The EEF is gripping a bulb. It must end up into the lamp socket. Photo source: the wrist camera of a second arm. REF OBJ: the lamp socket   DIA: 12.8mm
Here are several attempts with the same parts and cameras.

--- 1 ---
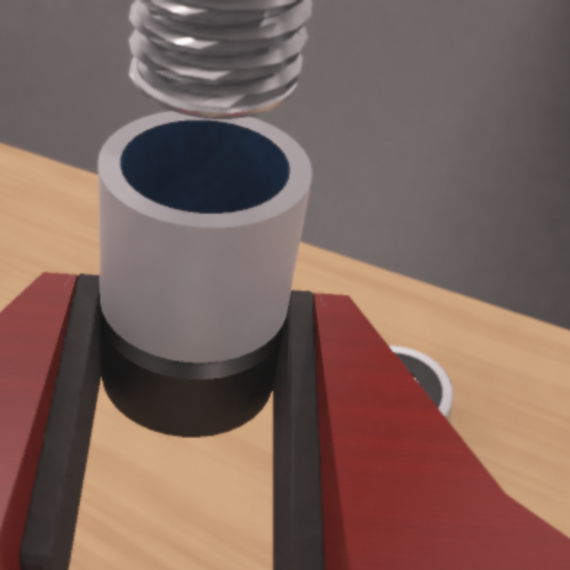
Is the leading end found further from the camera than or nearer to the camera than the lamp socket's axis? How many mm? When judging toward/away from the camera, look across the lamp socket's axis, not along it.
0 mm

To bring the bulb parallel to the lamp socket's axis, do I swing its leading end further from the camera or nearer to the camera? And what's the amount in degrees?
0°

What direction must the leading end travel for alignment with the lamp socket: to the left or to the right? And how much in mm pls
0 mm

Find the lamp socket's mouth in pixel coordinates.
[204, 163]

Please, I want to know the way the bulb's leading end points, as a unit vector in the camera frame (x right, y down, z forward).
[-0.02, 0.67, 0.74]

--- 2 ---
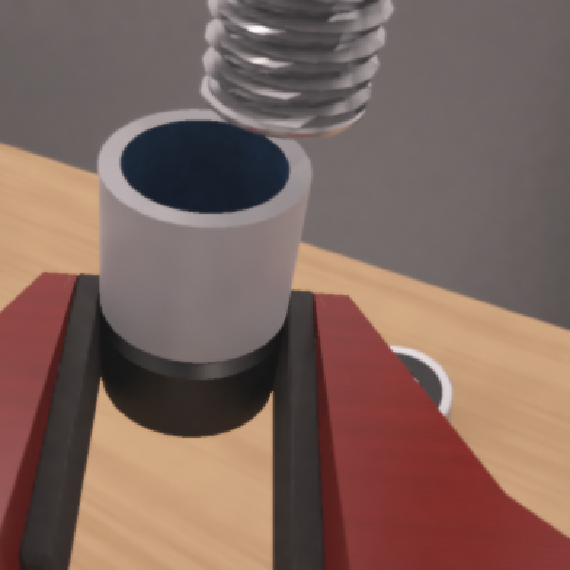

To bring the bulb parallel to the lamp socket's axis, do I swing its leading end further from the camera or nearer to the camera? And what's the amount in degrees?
further, 2°

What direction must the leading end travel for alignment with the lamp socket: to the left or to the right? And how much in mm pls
left, 5 mm

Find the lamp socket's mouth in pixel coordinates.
[204, 163]

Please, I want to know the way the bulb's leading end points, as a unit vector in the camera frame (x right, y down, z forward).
[-0.05, 0.70, 0.71]

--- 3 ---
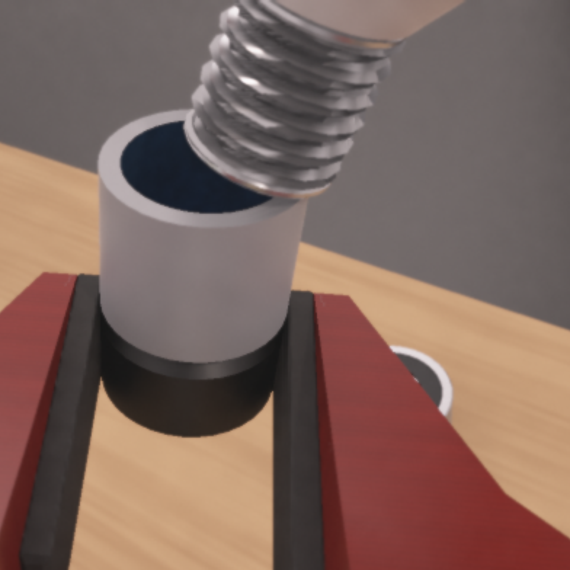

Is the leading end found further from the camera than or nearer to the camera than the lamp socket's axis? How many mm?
nearer, 1 mm

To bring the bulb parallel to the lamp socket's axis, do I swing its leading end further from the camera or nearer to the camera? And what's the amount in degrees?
further, 3°

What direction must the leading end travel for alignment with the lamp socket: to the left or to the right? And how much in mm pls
left, 4 mm

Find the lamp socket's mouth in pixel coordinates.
[204, 163]

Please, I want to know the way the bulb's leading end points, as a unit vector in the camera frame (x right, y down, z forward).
[-0.28, 0.66, 0.70]

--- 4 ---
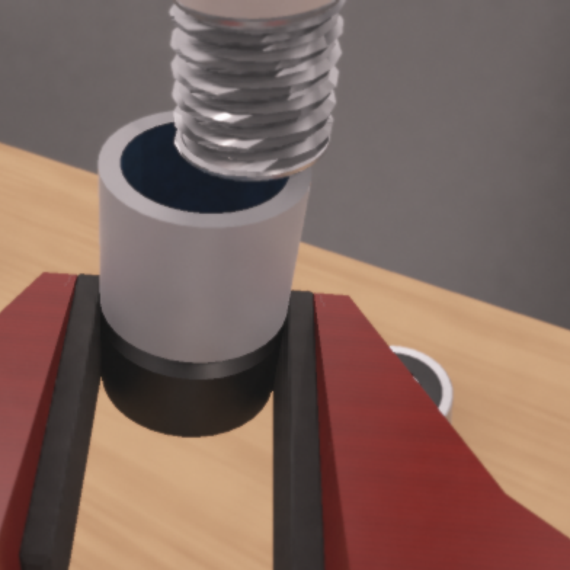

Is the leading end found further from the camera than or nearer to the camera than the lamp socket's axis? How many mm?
further, 3 mm

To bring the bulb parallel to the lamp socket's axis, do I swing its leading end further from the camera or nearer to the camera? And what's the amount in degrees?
0°

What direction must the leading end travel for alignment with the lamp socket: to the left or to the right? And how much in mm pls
left, 3 mm

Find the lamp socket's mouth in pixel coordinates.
[204, 163]

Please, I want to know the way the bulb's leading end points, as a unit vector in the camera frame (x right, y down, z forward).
[0.06, 0.68, 0.73]

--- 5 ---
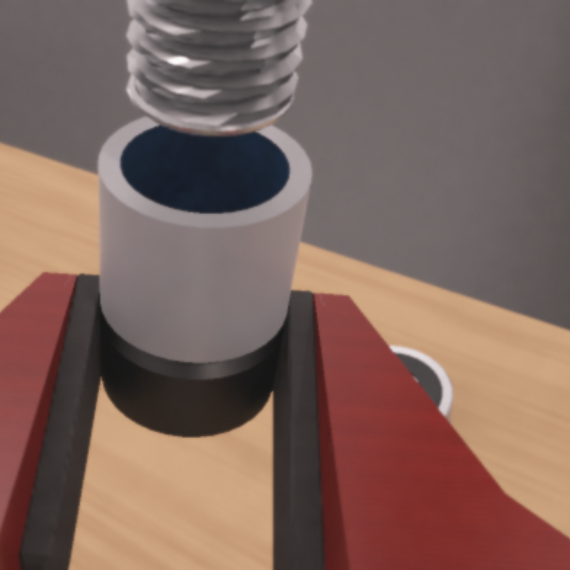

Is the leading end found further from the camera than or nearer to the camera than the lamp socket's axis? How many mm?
0 mm

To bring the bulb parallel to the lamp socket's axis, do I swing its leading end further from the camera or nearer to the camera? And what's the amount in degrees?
0°

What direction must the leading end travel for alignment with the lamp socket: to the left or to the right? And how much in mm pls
0 mm

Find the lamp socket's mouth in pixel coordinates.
[204, 163]

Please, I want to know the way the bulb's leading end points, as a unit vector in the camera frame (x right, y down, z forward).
[-0.02, 0.67, 0.74]

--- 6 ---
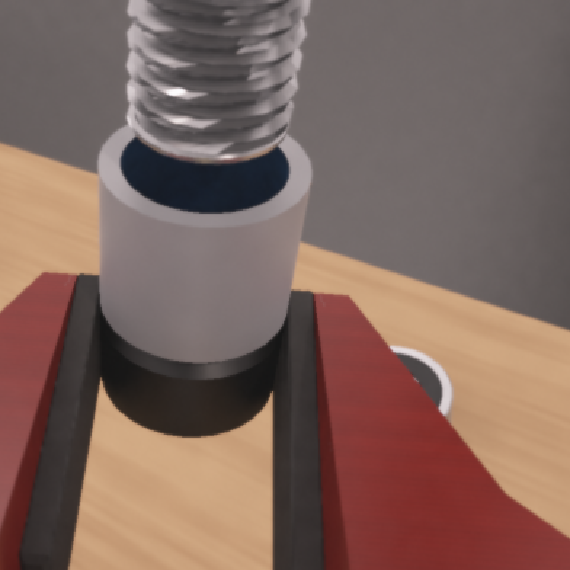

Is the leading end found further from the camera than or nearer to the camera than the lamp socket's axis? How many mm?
0 mm

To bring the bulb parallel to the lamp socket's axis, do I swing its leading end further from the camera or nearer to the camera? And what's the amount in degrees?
0°

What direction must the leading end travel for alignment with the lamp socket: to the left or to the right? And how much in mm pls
0 mm

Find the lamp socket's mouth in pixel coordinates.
[204, 163]

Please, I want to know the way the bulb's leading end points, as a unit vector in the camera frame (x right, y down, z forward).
[-0.02, 0.67, 0.74]

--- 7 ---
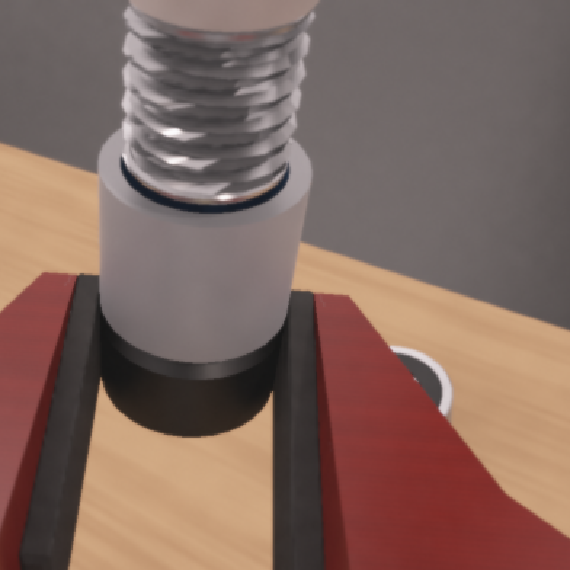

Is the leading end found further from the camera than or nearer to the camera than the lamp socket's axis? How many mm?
nearer, 3 mm

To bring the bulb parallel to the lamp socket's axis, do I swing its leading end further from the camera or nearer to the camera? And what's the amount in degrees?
0°

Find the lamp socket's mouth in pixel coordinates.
[204, 163]

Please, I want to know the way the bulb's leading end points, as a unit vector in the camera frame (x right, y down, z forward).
[-0.02, 0.67, 0.74]

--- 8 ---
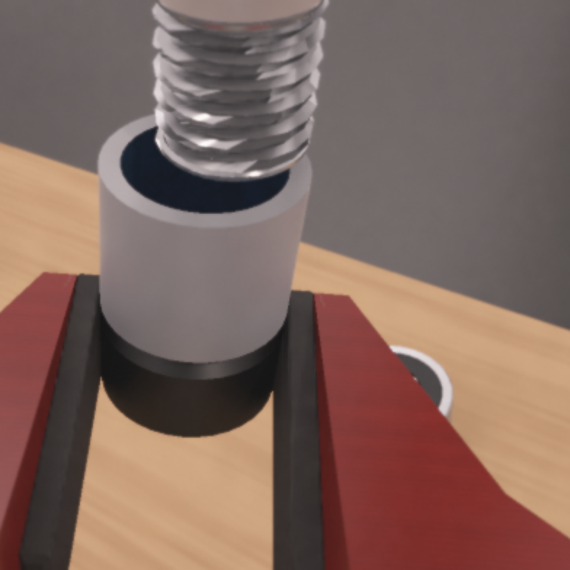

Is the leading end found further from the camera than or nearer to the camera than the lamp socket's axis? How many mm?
further, 3 mm

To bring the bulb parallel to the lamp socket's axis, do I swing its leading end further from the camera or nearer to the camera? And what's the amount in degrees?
nearer, 1°

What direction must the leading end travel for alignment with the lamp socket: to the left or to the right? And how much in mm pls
left, 2 mm

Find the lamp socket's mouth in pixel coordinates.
[204, 163]

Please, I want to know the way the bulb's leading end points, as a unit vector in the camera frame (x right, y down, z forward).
[0.04, 0.66, 0.75]
